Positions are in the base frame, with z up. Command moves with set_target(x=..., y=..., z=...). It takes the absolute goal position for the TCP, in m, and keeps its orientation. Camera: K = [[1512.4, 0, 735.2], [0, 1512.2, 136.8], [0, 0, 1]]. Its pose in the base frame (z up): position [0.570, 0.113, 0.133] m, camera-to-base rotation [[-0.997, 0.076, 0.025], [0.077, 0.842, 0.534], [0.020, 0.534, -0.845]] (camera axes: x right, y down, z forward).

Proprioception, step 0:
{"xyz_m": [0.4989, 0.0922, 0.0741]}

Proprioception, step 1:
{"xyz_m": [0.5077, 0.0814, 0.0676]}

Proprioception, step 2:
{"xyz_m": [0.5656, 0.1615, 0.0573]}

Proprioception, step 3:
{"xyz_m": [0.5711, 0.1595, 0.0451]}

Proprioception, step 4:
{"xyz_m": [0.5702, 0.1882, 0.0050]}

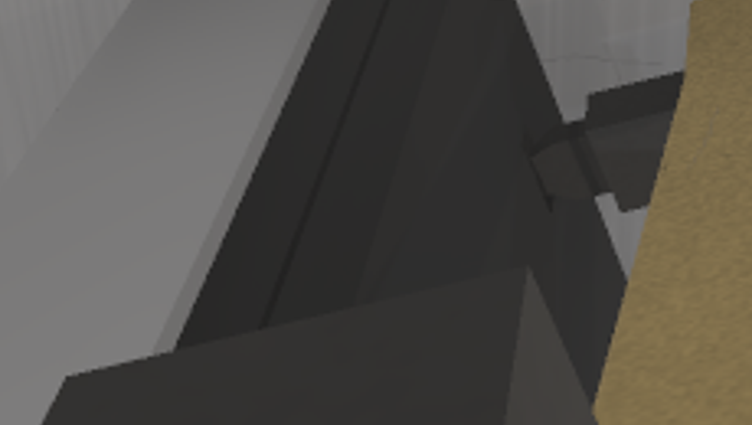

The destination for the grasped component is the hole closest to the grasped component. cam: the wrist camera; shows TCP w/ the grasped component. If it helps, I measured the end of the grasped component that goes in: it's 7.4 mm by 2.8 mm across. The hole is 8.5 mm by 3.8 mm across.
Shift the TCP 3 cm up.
set_target(x=0.5702, y=0.1882, z=0.0350)
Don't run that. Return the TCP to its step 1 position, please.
set_target(x=0.5077, y=0.0814, z=0.0676)
